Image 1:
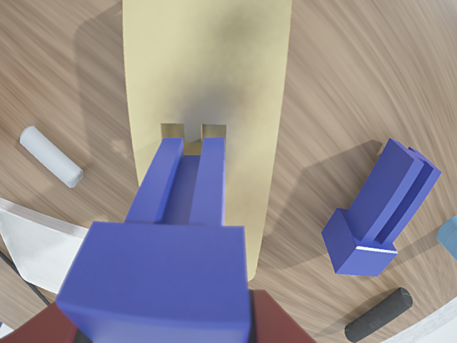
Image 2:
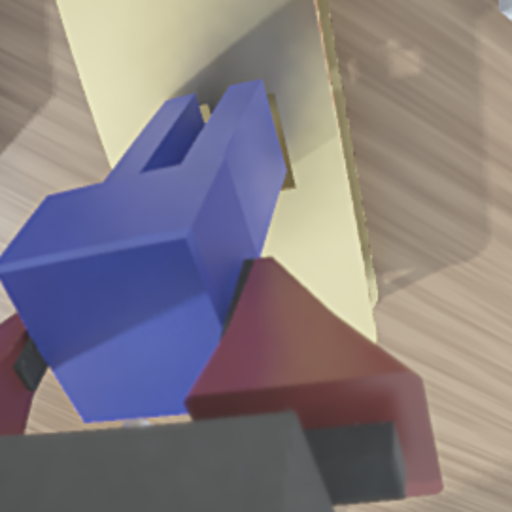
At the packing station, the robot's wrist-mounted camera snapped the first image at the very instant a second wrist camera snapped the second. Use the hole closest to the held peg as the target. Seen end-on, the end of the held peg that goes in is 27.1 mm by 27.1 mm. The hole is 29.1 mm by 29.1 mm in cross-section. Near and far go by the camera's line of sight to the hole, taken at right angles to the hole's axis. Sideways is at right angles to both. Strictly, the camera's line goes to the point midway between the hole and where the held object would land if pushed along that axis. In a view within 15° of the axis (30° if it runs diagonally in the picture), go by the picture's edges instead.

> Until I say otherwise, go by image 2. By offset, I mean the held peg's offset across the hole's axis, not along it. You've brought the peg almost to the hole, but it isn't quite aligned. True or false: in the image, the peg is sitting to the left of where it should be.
True

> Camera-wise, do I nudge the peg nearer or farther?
farther

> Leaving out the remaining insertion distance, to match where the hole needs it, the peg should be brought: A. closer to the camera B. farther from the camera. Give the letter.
B

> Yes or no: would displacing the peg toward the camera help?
No

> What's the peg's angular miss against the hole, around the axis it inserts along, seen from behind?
2 degrees counterclockwise
